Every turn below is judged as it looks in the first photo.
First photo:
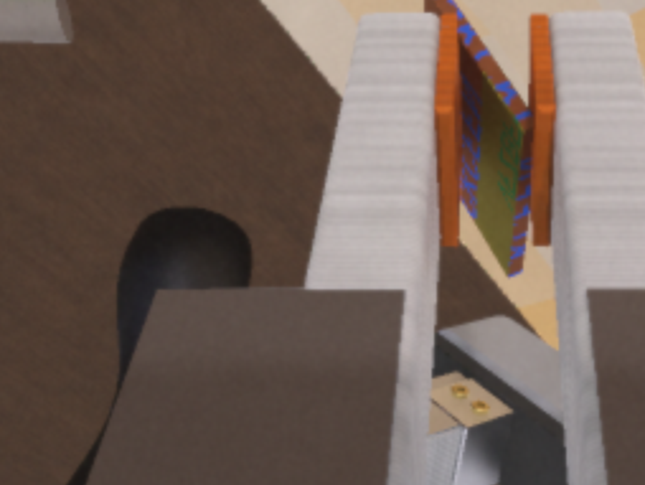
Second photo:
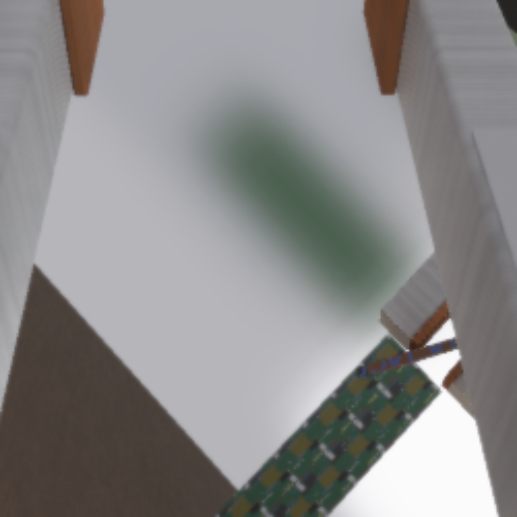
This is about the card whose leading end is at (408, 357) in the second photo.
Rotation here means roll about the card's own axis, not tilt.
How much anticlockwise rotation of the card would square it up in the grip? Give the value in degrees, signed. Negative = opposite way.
-28
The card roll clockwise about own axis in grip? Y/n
No
